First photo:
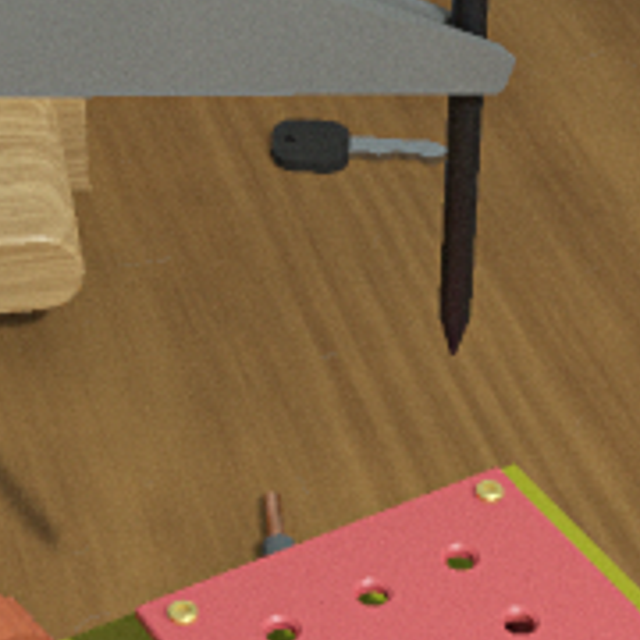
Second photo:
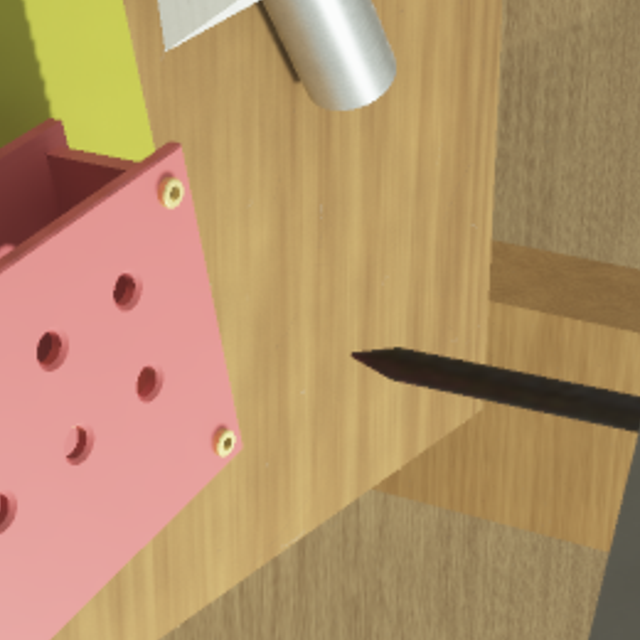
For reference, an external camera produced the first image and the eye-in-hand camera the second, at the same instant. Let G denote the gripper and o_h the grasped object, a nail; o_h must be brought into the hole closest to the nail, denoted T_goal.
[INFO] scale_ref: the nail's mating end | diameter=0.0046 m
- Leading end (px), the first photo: (452, 355)
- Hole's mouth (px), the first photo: (460, 556)
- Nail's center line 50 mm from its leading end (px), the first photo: (468, 37)
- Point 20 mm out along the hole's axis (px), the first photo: (470, 461)
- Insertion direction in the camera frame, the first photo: [-0.06, 0.69, 0.72]
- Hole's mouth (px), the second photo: (128, 290)
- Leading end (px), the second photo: (352, 354)
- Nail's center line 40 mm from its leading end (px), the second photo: (618, 410)
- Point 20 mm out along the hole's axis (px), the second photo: (241, 316)
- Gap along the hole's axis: 41 mm
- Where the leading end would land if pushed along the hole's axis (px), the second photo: (107, 297)
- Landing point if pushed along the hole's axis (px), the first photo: (434, 560)
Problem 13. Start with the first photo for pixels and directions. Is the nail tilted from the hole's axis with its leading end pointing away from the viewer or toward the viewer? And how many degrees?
Toward, 1°
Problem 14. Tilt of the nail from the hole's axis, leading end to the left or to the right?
Right
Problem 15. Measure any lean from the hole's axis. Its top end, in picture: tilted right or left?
left
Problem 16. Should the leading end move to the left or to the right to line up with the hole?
Right
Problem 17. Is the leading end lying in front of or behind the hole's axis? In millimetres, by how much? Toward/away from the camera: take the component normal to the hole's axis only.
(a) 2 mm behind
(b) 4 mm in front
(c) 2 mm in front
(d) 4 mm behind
c
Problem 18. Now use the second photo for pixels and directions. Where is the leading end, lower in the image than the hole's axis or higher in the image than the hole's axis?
Lower
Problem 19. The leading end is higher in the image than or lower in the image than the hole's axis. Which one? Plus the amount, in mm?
Lower, 2 mm
